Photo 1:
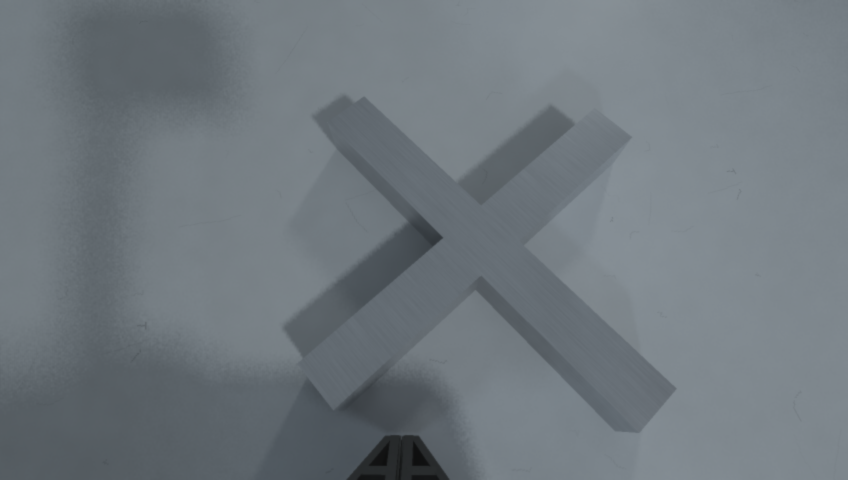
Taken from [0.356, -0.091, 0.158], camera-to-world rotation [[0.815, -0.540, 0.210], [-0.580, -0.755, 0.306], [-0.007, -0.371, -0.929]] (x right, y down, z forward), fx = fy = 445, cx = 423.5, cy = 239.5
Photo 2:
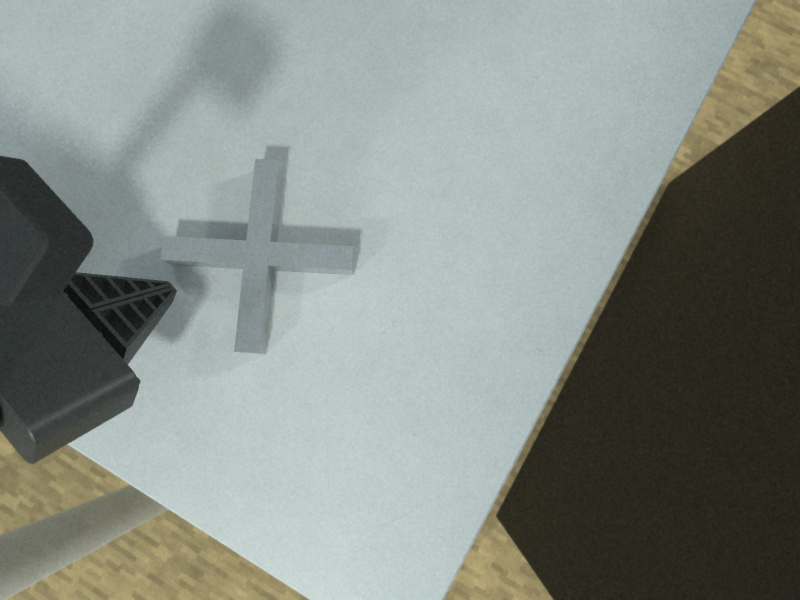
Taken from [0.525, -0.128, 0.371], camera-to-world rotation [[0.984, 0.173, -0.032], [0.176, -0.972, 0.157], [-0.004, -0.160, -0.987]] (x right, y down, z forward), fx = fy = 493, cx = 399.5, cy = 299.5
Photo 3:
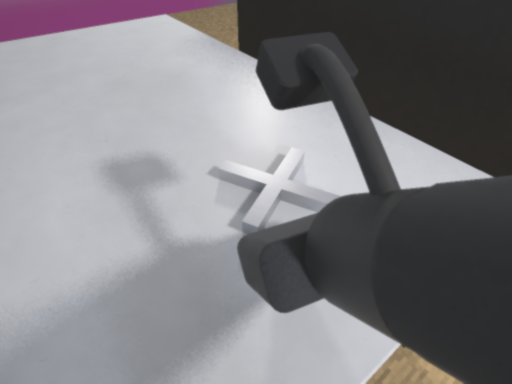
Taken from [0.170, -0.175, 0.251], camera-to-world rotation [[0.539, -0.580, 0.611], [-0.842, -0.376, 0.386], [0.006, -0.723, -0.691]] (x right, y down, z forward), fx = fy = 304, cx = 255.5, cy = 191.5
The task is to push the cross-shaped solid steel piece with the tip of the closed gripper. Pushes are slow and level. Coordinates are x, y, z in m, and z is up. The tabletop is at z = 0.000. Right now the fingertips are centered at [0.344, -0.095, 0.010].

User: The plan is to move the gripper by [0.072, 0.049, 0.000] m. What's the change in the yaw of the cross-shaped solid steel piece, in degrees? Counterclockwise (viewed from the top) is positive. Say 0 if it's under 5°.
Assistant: 0

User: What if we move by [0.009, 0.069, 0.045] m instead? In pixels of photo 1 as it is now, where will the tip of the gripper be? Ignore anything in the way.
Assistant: [272, 202]

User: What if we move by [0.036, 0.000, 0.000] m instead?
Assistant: [497, 379]
